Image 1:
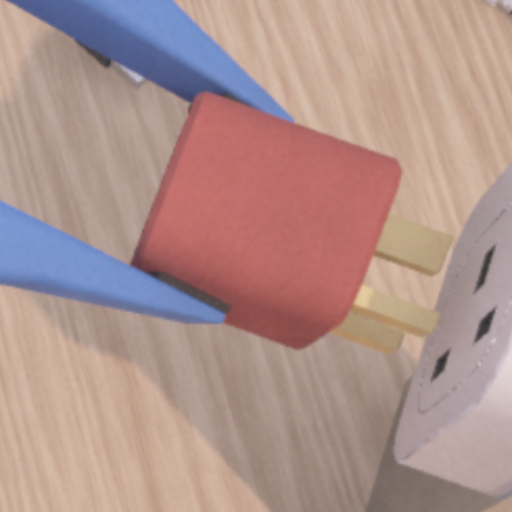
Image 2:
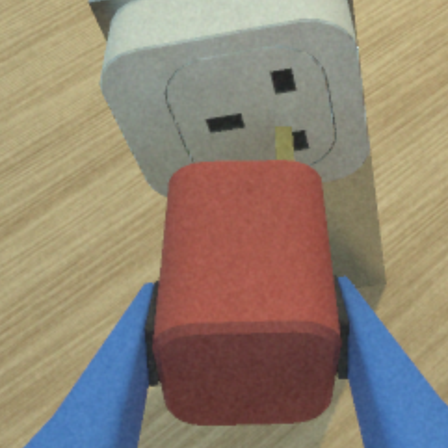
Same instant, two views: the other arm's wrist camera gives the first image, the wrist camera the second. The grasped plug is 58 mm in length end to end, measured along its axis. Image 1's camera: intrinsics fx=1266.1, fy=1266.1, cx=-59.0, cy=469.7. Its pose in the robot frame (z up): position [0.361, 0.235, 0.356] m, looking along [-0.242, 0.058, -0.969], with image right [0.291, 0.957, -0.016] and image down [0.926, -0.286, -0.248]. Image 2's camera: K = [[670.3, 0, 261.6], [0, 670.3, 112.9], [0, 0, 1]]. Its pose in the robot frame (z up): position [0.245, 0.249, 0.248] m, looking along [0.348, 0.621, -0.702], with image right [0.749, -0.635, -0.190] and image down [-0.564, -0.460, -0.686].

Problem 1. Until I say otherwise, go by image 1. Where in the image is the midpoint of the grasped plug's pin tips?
(431, 291)
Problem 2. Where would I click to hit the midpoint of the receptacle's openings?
(474, 302)
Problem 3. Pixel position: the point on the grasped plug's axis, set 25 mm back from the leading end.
(312, 248)
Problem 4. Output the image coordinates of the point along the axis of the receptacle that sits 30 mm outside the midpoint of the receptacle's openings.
(324, 251)
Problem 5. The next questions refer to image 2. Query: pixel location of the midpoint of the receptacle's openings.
(254, 118)
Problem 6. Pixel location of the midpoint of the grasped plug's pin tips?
(245, 164)
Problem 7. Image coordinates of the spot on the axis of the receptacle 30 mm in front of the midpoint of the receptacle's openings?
(258, 214)
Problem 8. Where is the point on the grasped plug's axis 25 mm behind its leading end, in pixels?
(246, 244)
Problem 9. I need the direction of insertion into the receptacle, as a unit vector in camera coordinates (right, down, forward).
[-0.04, -0.71, 0.70]
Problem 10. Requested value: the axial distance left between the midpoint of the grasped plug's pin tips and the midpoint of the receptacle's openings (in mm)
6
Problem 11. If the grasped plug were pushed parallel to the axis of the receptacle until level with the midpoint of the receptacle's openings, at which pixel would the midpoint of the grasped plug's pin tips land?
(245, 147)
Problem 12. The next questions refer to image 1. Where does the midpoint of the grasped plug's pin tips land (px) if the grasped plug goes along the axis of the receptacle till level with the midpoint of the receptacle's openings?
(461, 301)
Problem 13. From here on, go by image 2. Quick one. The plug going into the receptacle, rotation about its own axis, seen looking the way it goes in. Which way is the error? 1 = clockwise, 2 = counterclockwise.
1
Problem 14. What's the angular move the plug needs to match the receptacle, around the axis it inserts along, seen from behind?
11.2 degrees counterclockwise
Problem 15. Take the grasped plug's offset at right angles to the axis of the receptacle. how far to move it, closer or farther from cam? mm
closer, 11 mm
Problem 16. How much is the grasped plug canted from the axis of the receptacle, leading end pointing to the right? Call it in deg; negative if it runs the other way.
0.7
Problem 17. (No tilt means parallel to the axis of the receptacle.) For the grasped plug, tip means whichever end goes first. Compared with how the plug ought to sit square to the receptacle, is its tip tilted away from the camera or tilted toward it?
Away from the camera
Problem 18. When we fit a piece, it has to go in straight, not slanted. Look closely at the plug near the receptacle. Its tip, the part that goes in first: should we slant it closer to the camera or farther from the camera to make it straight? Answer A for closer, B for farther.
A
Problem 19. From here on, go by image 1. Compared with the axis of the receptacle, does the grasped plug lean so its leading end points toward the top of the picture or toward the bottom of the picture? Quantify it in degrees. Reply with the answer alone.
1.2° down
